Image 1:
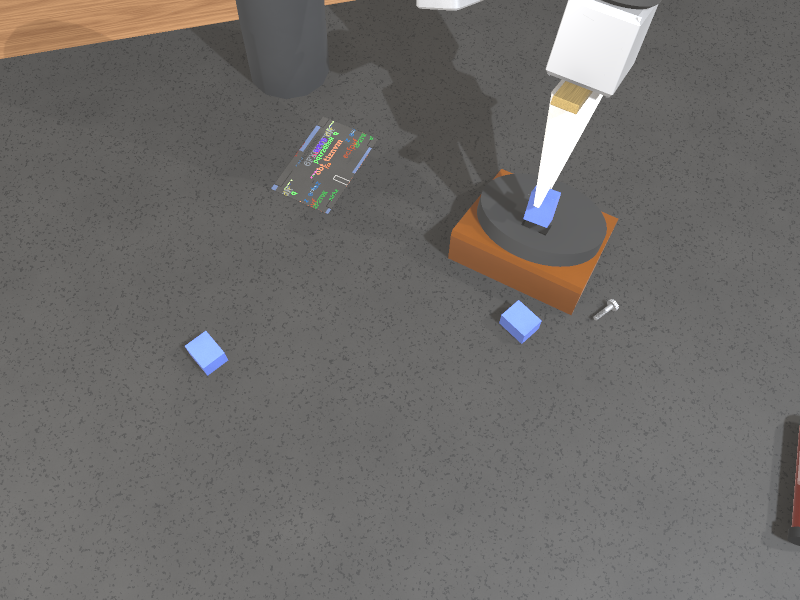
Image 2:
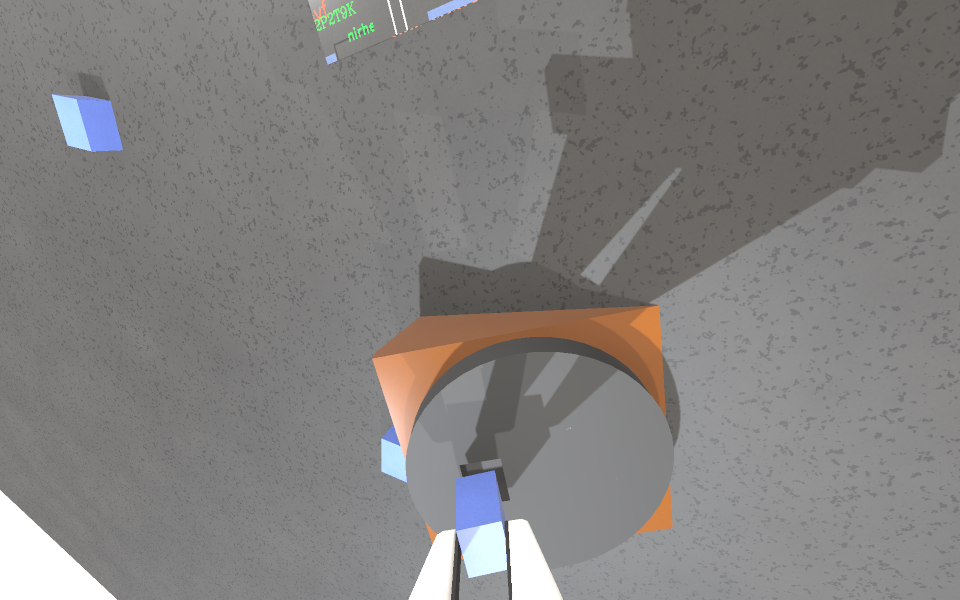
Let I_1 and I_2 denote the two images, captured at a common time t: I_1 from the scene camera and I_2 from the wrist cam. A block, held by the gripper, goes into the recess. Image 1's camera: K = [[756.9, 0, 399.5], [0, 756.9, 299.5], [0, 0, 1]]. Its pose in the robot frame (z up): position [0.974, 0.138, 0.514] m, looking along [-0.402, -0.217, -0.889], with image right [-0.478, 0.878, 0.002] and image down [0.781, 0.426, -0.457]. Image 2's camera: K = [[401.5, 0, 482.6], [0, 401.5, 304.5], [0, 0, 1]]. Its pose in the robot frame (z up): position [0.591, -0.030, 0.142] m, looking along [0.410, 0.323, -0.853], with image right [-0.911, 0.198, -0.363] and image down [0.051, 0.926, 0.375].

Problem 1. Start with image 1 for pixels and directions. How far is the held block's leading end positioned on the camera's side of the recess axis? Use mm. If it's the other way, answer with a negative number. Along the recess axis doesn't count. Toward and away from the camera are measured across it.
1.6
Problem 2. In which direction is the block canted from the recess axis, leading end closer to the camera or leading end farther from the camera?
Closer
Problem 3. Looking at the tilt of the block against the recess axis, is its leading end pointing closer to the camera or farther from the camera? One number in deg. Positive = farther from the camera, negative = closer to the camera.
-5
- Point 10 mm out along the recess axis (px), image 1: (540, 214)
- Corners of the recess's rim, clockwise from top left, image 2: (459, 465), (500, 458), (510, 500), (470, 506)
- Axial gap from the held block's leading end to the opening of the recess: 6.1 mm
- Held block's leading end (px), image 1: (537, 219)
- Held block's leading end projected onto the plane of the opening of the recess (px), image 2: (480, 483)
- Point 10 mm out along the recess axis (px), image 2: (485, 504)
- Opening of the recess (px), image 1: (536, 225)
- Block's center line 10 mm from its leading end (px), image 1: (541, 207)
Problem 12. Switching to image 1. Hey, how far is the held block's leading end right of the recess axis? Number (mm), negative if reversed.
-0.6
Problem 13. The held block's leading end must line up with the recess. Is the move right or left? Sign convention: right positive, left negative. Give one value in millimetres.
0.6
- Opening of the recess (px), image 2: (485, 483)
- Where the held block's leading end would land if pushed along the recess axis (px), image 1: (535, 225)
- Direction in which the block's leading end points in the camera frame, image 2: [-0.06, -0.25, 0.97]
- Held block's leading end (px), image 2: (480, 495)
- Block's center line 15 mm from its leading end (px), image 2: (483, 528)
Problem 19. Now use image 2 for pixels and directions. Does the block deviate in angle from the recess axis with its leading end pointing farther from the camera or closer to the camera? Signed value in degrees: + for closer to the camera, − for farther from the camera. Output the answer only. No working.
-4
